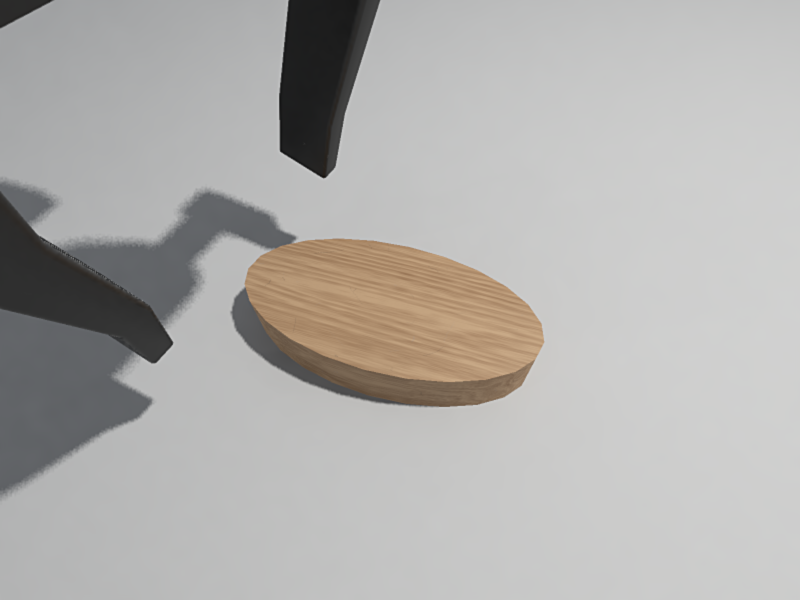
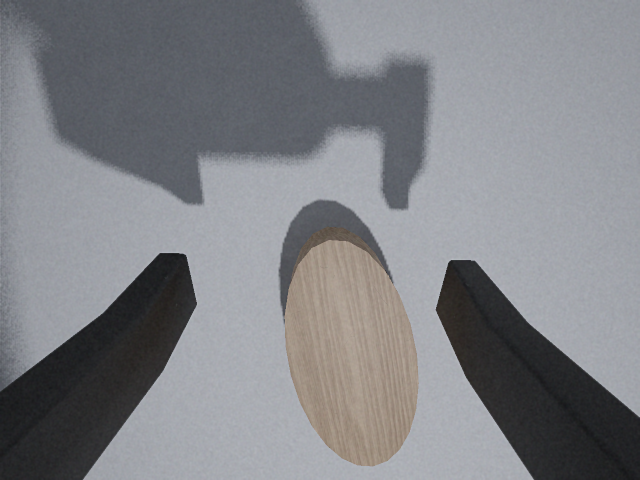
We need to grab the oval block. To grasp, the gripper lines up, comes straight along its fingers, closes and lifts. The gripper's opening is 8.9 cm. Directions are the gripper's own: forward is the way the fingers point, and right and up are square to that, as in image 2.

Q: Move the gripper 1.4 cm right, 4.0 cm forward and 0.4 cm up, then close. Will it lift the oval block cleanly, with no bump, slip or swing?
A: No

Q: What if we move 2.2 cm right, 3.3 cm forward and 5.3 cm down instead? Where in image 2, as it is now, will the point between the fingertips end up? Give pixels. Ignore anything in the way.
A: [356, 326]

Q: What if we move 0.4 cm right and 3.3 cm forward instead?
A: [327, 238]

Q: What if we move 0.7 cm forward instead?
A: [317, 273]
